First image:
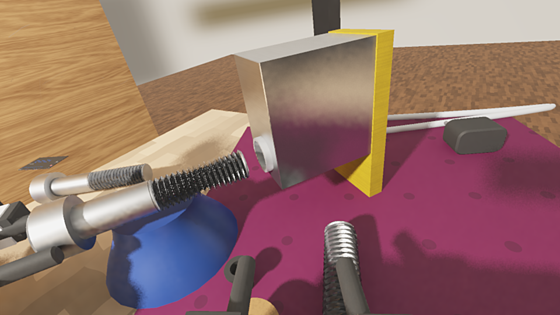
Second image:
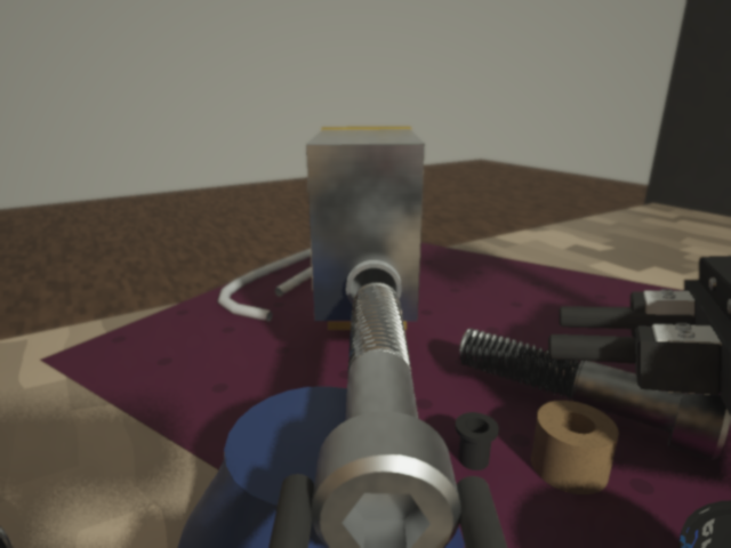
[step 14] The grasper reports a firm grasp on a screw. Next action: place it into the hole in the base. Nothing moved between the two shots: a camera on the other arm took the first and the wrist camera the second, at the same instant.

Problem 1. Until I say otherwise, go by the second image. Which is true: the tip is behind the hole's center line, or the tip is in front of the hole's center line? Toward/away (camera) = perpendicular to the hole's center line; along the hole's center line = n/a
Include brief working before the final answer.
The second image: tip at [376, 303], hole at [373, 289]
The first image: tip at [244, 163], hole at [259, 155]
Let g be the gap along the axis, d the offset away from the second image's camera, and s the offset to the right in the second image
s ≈ 0.8 mm
In the second image it looks 6.0 mm out along the axis: 0.39 g + 0.92 d = 6.0
In the first image it looks 11.4 mm out along the axis: 0.98 g + 0.1 d - 0.19 s = 11.4
Solving: g = 11.6 mm, d = 1.6 mm
Answer: Behind
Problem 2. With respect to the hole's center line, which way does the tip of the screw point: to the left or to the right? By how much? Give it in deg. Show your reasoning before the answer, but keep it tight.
Tip at [376, 303]
50 mm back along its center line: [379, 368]
If it were straight, that would be at [378, 369]
The difference has a component of 1.0 px to the right
At about 3.15 px/mm, that's 1.0 / 3.15 = 0.3 mm
Its back end leans asin(0.3 / 50) = 0° that way
Answer: 0°
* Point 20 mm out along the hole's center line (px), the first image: [231, 165]
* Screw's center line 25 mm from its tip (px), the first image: [206, 177]
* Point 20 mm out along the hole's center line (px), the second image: [374, 309]
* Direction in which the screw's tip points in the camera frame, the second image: [0.02, -0.36, 0.93]
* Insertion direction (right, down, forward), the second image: [0.02, -0.36, 0.93]
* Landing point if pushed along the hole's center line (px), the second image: [375, 292]
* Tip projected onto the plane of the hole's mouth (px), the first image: [260, 157]
